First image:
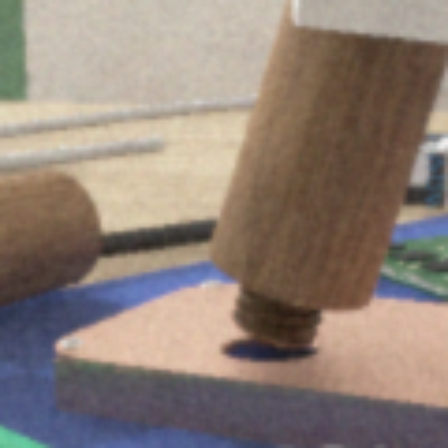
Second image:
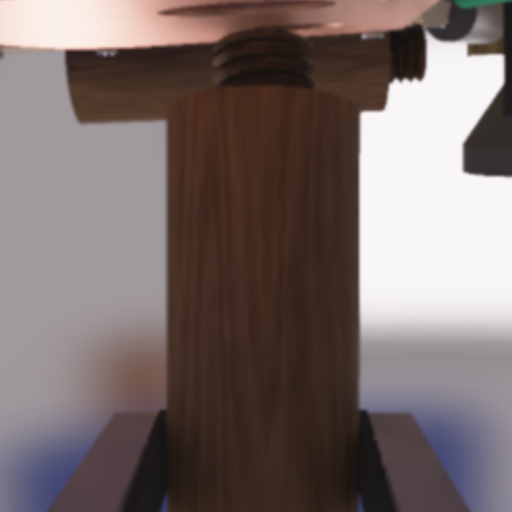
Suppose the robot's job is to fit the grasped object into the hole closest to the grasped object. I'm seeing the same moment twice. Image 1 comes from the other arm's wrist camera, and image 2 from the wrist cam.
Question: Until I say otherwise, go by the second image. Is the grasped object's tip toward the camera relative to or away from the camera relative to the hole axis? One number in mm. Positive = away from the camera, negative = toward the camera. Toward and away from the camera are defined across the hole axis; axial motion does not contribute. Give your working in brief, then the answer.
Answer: The second image: tip at (263,45), hole at (284,28)
The first image: tip at (272,329), hole at (270,348)
Let g be the gap along the axis, d the offset away from the second image's camera, and s the offset to the right in the second image
s ≈ -3.3 mm
In the second image it looks 2.5 mm out along the axis: 1.0 g + 0.05 d = 2.5
In the first image it looks 0.4 mm across the axis (right is positive): -0.85 d - 0.53 s = 0.4
Solving: g = 2.4 mm, d = 1.6 mm
Answer: +1.6

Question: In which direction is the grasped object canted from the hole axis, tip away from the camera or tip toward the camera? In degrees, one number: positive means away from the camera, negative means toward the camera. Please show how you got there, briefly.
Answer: If it were straight, the grasped object would be seen about 88° from end-on
It's seen about 70° from end-on
Its back end leans 88 - 70 = 18° toward the camera, so its tip points away from the camera
Answer: +18
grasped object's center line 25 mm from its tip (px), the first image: (313,199)
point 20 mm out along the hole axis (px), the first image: (268,235)
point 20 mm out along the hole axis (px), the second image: (291,159)
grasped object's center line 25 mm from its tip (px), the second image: (263,205)
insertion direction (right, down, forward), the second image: [-0.06, -0.98, -0.20]
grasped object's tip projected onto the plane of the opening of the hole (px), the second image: (262,29)
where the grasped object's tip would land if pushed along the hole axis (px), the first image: (272,343)
